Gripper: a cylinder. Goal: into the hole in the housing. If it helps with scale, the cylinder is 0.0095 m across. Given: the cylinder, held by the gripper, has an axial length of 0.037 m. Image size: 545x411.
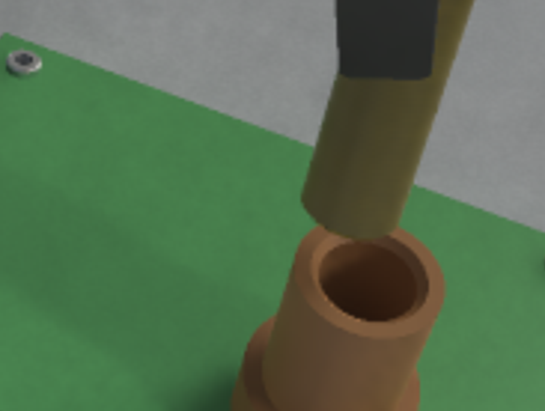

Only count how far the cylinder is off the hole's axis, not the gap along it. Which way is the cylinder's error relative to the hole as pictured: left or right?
Left
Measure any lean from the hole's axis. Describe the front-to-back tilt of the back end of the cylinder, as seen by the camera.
Leaning away from the camera
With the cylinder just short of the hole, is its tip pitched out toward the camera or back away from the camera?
Out toward the camera
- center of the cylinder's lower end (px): x=348, y=213
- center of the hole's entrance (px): x=370, y=274
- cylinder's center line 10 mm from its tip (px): x=377, y=123
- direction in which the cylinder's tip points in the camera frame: [-0.27, 0.85, 0.45]
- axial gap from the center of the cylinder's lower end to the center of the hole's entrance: 5.6 mm
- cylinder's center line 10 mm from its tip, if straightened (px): x=374, y=137
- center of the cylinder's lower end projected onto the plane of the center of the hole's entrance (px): x=335, y=253
